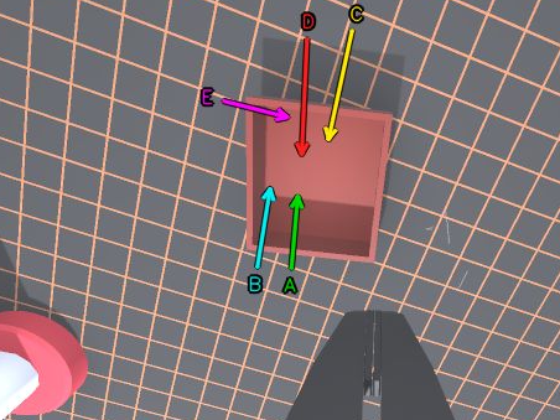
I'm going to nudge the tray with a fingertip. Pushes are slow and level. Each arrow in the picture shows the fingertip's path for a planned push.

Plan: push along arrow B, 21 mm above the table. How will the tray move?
It slides, and turns clockwise by about 20° (seen from above).
